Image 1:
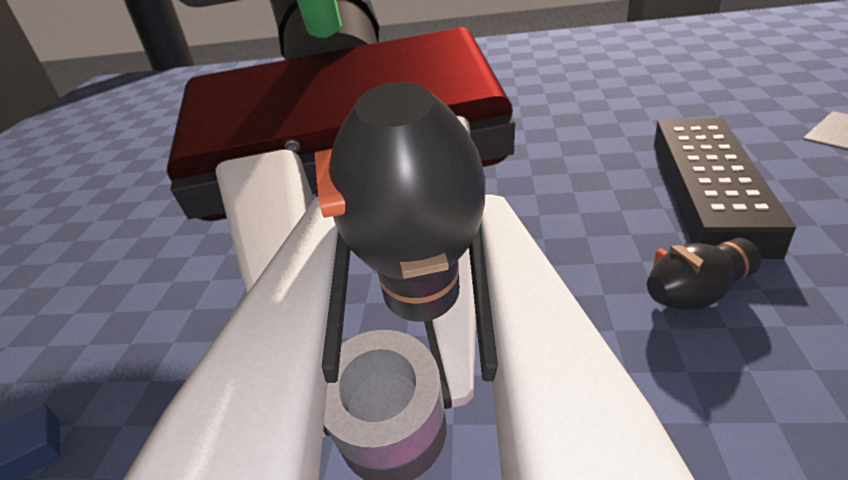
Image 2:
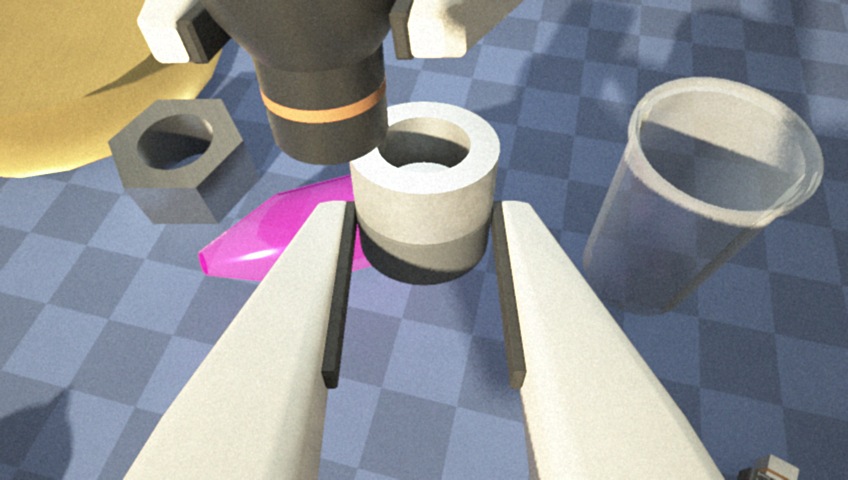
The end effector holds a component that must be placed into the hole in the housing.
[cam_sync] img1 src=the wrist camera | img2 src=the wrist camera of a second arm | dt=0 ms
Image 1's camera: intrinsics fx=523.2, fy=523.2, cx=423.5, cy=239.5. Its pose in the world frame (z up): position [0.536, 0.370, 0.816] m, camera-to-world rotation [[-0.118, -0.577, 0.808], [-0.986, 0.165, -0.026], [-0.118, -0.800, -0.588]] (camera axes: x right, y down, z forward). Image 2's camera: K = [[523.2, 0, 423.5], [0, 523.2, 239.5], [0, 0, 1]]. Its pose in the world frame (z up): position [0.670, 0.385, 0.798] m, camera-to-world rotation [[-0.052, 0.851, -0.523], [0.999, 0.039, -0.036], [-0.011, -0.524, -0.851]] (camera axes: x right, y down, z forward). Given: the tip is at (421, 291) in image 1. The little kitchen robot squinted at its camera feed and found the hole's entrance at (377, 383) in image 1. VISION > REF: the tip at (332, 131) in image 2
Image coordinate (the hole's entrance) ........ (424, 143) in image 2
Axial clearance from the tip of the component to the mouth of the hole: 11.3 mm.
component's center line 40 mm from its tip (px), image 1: (398, 133)
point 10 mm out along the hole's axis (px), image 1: (368, 359)
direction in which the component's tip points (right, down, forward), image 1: [0.08, 0.67, 0.74]
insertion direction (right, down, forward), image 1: [0.09, 0.67, 0.74]
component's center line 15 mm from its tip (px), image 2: (314, 26)
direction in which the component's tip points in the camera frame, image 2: [0.01, 0.68, 0.73]
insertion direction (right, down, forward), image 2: [0.00, 0.69, 0.73]
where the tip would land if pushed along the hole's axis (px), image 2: (341, 191)
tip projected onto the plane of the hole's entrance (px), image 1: (426, 320)
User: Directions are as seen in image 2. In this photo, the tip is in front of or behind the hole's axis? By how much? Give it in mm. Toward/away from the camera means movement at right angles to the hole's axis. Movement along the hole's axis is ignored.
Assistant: in front, 11 mm
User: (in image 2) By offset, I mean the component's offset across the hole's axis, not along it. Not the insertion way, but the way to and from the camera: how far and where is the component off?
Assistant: 11 mm too close to the camera
